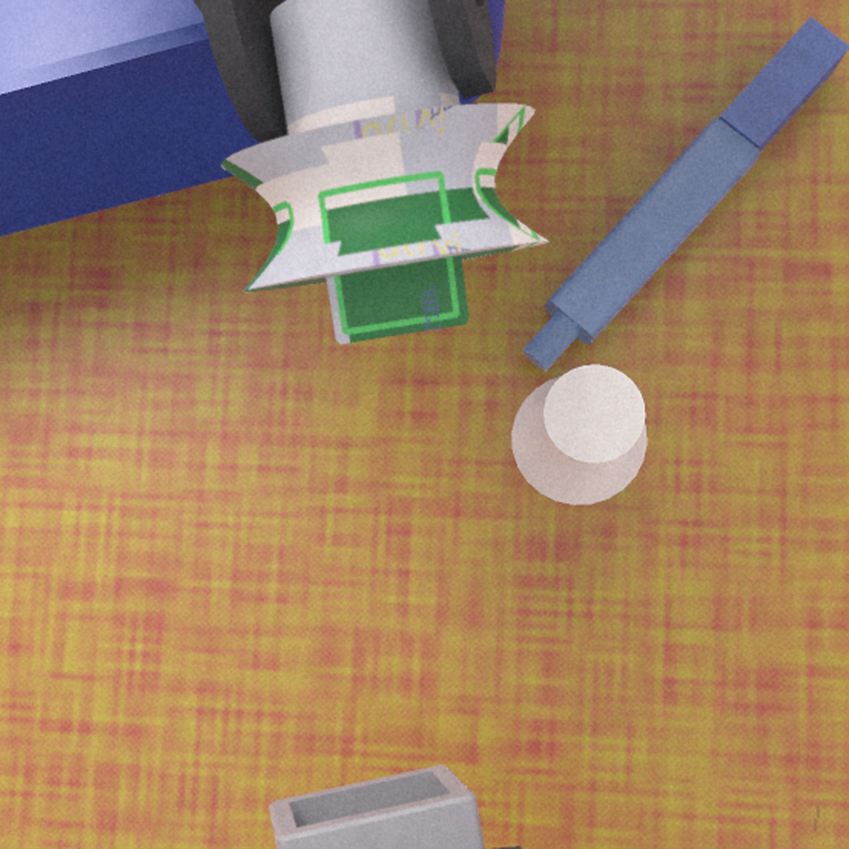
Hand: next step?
Tilt the held item's tail end 9° away from the camera, pivoting on its tip. Roll it 13° counterclockwise, as seen from its tail end. Move the held item 1.29 cm left and 0.72 cm towards the camera. Then guide it straight in.
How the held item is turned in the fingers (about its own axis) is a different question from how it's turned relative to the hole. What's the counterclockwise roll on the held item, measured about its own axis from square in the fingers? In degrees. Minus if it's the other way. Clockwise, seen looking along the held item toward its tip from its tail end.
+12
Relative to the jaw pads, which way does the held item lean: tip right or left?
Left
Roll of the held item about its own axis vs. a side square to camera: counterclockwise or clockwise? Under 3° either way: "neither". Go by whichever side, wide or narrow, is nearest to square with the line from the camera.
neither
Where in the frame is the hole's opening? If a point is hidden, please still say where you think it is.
[367, 798]
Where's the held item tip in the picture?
[403, 333]
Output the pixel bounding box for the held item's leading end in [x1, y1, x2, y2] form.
[340, 323, 466, 344]
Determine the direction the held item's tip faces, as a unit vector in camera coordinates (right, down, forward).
[0.15, 0.96, 0.22]
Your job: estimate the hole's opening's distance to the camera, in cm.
11.9 cm
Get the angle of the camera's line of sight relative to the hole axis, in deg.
73°
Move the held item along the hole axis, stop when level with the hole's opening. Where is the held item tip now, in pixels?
[477, 761]
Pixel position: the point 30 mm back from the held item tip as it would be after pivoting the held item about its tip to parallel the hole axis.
[356, 64]
